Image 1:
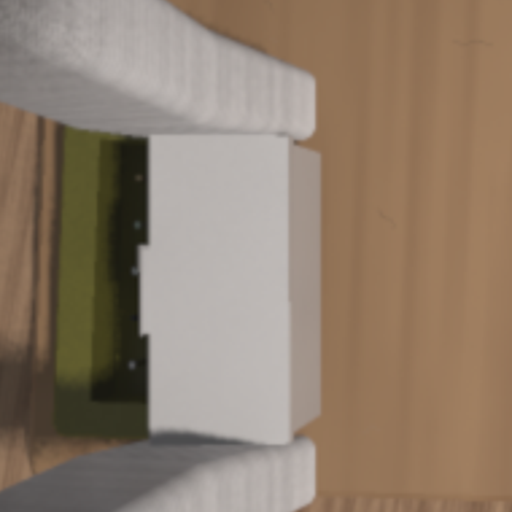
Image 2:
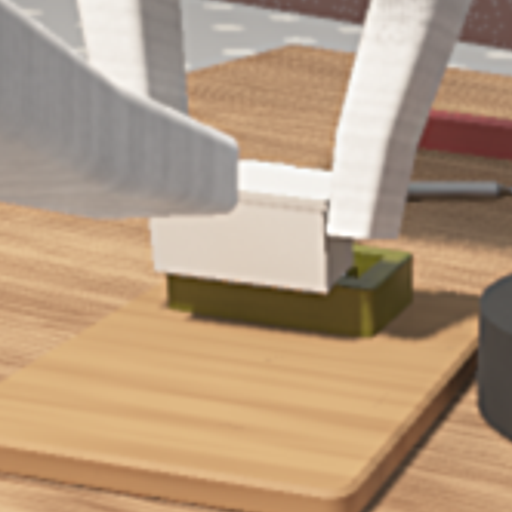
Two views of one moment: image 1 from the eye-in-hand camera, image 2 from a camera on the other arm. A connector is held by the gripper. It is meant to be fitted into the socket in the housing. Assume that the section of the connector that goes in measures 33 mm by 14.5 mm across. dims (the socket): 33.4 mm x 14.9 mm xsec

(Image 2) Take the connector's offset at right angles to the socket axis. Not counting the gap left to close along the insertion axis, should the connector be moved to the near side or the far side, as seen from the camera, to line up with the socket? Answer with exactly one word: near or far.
far
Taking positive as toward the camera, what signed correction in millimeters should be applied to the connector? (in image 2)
-12 mm
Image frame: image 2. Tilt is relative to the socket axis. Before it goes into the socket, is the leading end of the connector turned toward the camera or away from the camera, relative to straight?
away
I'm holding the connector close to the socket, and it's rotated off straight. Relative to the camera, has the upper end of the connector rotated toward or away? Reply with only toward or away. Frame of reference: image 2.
toward
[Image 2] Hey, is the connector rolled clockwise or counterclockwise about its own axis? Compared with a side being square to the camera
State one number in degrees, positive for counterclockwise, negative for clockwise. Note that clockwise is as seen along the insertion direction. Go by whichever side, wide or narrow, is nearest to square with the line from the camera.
-24
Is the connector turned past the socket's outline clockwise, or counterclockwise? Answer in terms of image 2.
counterclockwise
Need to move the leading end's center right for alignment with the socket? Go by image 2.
yes
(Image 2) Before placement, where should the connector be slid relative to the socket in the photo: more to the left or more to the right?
It should be slid more to the right.
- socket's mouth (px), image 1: (154, 272)
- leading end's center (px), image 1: (262, 284)
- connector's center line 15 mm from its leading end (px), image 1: (228, 288)
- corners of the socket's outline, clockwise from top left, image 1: (99, 139), (218, 143), (208, 405), (89, 401)
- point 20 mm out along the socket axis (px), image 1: (81, 277)
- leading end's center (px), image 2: (256, 268)
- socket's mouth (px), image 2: (292, 255)
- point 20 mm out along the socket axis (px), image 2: (289, 158)
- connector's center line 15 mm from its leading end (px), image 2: (251, 193)
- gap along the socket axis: 2 mm
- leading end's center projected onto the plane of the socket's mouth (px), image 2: (256, 277)
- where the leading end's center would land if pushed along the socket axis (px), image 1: (267, 283)
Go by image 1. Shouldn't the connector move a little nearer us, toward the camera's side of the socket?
No
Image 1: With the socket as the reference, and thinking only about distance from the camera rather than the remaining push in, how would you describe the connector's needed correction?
Further from the camera
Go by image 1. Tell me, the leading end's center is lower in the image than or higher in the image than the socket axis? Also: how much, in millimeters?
lower, 3 mm
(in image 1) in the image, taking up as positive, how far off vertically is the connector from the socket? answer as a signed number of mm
-3 mm
